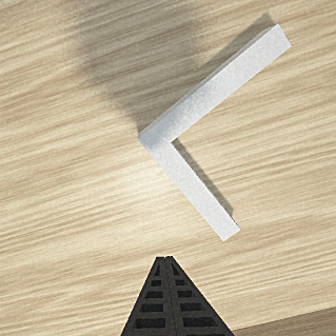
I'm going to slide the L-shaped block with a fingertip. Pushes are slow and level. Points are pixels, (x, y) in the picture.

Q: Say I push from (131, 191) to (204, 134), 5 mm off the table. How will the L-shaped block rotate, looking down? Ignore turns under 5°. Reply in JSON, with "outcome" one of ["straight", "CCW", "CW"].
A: {"outcome": "straight"}

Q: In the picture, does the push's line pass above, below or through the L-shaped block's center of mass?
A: Through it

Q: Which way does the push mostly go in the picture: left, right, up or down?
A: right
